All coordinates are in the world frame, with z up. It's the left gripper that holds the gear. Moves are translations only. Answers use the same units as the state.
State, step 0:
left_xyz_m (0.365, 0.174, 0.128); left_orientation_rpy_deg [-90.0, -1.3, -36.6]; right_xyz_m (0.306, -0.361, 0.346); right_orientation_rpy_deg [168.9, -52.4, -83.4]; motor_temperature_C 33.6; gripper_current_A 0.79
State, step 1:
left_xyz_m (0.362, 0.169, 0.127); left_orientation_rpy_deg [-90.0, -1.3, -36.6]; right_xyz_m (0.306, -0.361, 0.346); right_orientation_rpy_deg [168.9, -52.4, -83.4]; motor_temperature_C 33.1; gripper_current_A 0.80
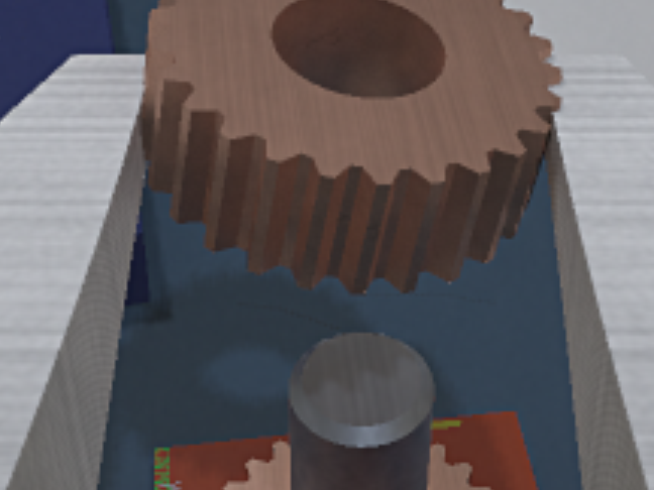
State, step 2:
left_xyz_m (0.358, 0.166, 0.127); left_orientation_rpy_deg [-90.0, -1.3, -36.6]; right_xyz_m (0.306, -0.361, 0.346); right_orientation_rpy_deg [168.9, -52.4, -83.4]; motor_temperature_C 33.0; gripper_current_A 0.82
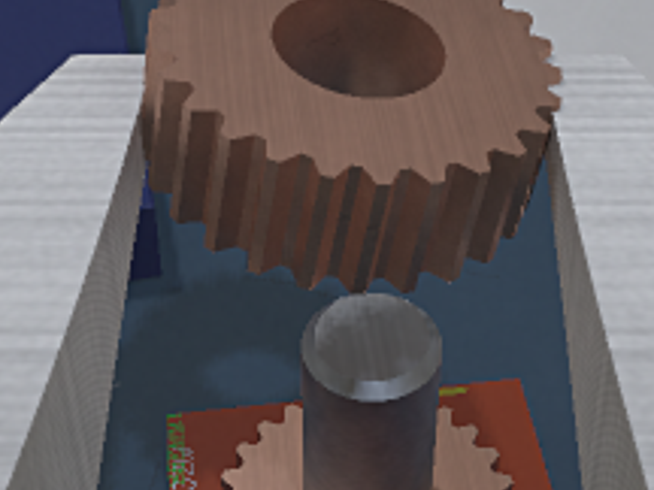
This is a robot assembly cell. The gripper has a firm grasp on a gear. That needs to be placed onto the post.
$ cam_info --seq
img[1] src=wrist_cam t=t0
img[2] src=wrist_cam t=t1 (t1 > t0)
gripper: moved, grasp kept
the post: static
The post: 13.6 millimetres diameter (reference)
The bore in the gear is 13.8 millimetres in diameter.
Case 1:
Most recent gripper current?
0.82 A
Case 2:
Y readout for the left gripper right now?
0.166
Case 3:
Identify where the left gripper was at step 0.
(0.365, 0.174, 0.128)
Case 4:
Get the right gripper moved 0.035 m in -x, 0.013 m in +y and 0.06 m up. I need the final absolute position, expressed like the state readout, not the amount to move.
(0.271, -0.348, 0.406)
